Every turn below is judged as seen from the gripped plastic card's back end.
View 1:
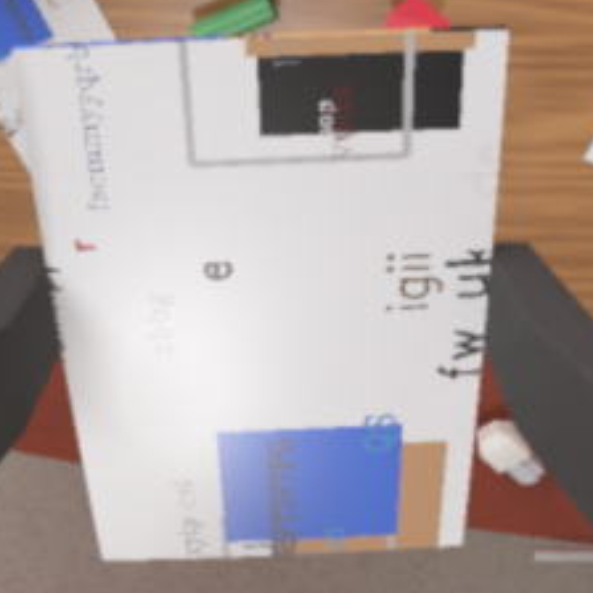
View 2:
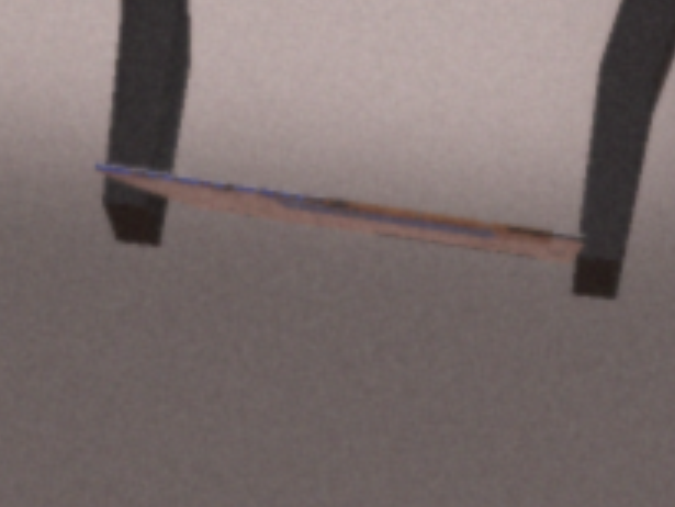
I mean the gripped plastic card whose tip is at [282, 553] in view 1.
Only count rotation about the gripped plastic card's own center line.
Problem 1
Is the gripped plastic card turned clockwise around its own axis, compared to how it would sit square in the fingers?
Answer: No
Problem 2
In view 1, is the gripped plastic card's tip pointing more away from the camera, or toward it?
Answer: Away
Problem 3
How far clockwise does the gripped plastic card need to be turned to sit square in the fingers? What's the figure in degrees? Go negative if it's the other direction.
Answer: 2
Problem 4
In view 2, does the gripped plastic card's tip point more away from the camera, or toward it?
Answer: Toward
